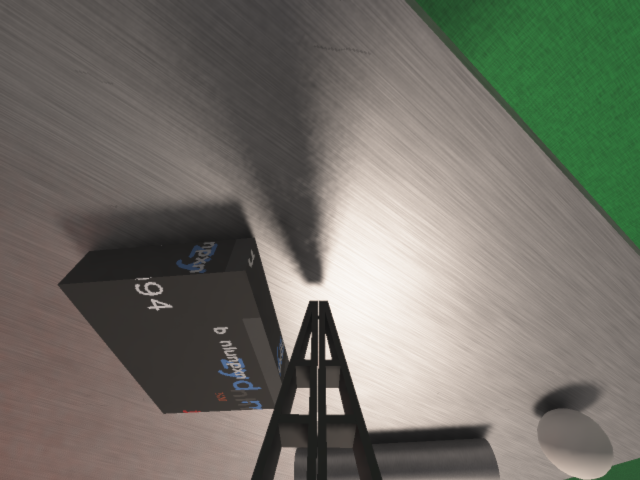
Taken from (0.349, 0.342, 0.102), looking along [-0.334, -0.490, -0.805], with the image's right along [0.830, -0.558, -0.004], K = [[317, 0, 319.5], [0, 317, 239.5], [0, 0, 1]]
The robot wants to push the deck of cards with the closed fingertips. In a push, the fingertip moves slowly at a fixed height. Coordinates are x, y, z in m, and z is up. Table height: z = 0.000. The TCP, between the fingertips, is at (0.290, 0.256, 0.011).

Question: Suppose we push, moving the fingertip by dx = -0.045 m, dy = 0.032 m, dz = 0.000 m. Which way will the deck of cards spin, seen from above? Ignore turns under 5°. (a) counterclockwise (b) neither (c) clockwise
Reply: a

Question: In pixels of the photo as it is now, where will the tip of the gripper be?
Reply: (188, 306)

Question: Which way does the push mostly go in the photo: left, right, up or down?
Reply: left

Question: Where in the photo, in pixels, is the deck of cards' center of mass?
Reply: (202, 339)
